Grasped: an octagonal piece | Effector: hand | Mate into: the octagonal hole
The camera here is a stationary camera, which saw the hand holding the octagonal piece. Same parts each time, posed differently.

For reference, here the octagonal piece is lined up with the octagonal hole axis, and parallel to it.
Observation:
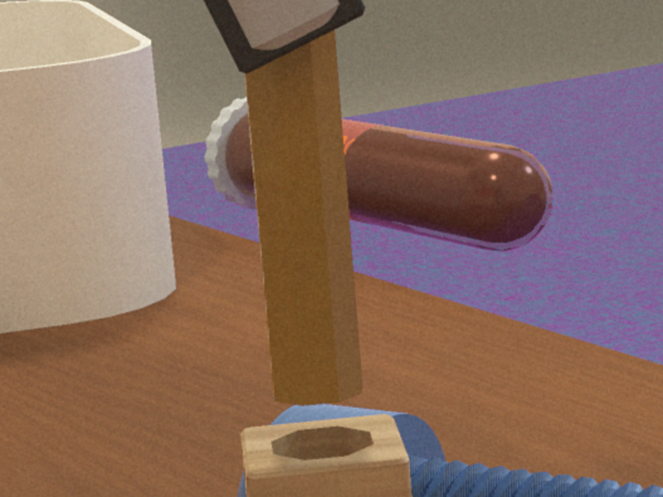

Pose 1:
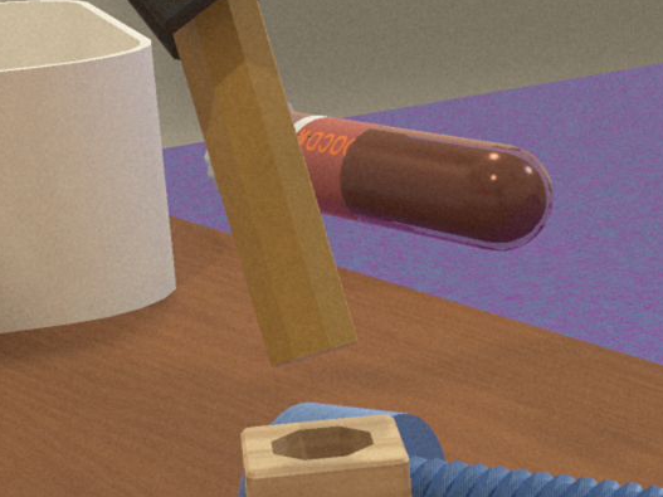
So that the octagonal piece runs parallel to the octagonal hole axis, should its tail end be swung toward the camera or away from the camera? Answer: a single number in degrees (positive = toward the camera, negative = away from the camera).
17.1
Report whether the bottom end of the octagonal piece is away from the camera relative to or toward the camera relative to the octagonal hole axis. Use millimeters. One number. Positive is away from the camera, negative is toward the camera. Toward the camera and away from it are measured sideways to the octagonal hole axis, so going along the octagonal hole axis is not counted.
-1.7
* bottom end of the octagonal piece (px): [315, 354]
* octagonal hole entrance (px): [322, 442]

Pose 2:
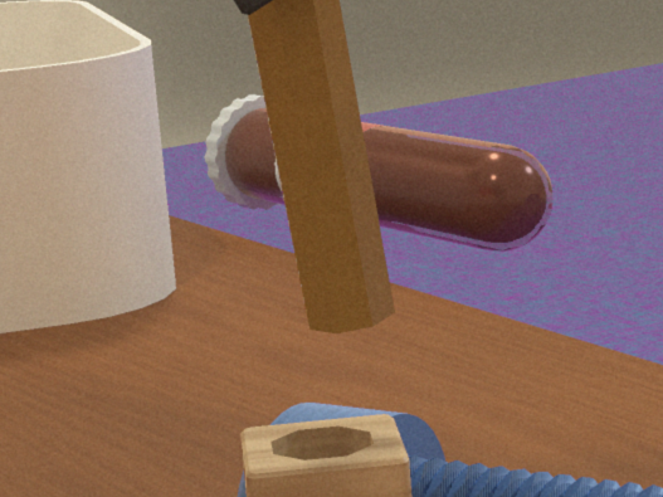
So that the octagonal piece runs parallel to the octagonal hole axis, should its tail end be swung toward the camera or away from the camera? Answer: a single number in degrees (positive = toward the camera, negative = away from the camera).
-7.2
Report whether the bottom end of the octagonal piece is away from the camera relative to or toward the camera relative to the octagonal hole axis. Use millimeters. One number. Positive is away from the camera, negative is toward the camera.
6.1
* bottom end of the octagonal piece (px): [350, 314]
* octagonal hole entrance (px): [322, 442]

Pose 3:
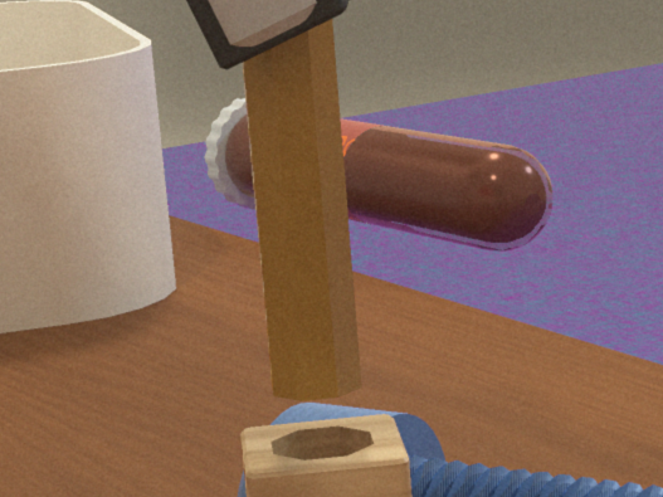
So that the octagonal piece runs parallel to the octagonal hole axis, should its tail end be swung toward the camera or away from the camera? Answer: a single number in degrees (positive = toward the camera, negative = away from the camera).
0.0
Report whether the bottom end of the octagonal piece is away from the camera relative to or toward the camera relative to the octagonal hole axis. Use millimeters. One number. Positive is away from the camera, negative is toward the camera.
0.7
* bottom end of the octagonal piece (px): [316, 387]
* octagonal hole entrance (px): [322, 442]
